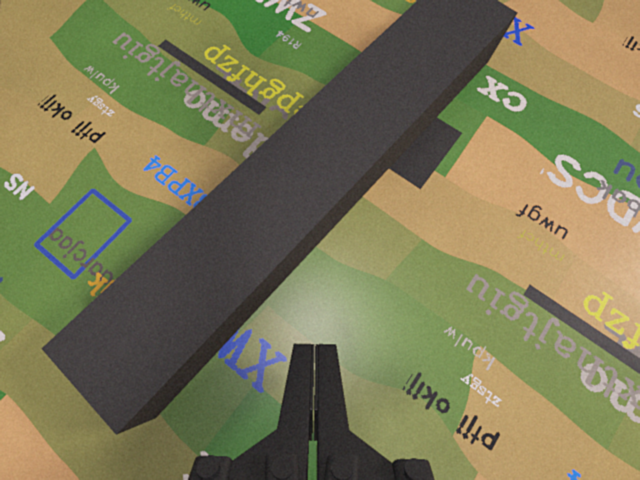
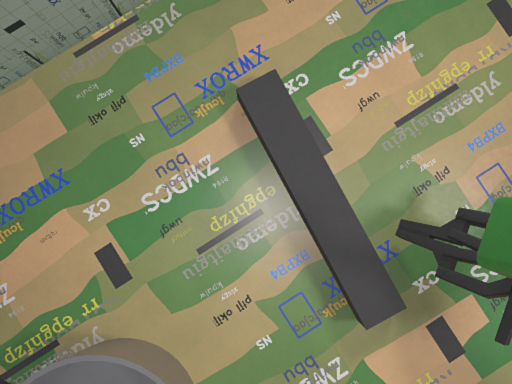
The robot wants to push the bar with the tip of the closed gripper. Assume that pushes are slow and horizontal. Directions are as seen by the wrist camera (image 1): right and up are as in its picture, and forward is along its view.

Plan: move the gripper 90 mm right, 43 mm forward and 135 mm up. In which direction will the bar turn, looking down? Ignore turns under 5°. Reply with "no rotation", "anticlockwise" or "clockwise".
no rotation

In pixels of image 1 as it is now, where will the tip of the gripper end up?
(524, 11)

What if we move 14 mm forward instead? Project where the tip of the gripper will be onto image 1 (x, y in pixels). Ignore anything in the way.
(315, 345)

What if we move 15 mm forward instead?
(315, 344)
